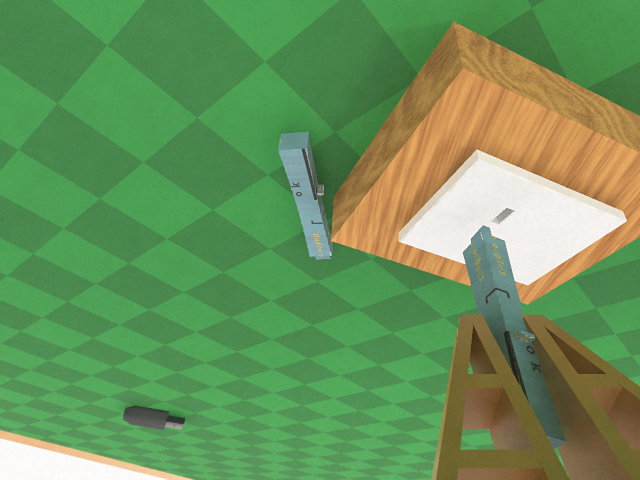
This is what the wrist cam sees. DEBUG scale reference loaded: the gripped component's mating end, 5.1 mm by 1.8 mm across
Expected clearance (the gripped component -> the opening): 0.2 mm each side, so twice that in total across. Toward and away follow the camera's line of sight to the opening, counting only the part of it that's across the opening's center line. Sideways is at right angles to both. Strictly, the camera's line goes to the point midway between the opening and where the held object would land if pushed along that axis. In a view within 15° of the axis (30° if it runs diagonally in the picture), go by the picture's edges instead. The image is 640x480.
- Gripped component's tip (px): [479, 233]
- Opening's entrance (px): [502, 216]
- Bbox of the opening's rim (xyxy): [490, 208, 514, 225]
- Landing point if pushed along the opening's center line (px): [477, 221]

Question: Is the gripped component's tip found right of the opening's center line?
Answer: No

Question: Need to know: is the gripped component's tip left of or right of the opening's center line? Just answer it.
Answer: Left

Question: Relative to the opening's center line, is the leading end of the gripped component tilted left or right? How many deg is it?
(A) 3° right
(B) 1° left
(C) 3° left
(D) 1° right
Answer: C

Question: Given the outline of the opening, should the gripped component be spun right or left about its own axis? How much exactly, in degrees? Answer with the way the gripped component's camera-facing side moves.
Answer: Right, 2°

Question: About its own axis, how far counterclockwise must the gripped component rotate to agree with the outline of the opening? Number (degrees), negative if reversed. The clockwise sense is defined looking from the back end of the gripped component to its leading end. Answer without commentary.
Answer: -2

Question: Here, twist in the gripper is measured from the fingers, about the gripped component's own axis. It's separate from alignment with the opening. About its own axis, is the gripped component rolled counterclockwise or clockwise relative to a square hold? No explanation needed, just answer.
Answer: Clockwise

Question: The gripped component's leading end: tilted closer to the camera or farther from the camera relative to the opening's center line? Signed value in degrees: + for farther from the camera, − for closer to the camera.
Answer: 9

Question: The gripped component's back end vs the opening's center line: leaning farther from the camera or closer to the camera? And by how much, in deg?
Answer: Closer, 9°
